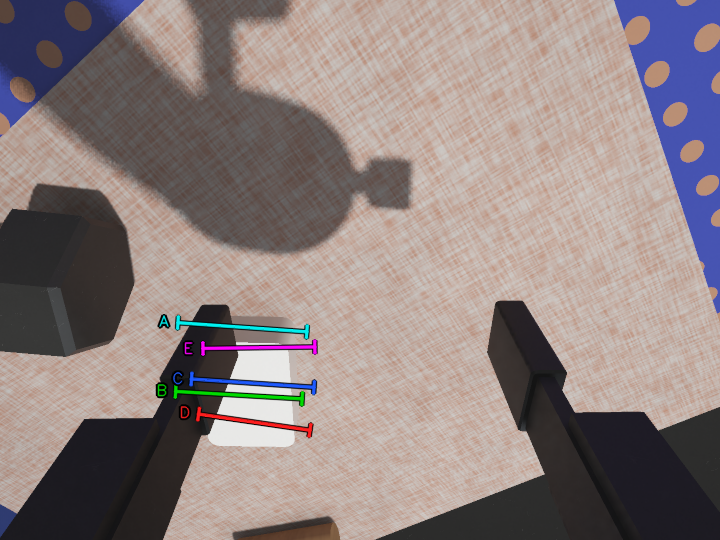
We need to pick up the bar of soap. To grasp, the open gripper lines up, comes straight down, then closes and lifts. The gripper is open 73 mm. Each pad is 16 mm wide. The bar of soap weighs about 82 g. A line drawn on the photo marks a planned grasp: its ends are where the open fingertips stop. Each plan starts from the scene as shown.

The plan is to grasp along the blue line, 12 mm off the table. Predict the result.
It's held firmly, and lifts cleanly.

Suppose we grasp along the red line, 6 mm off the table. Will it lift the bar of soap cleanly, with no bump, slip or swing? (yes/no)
yes
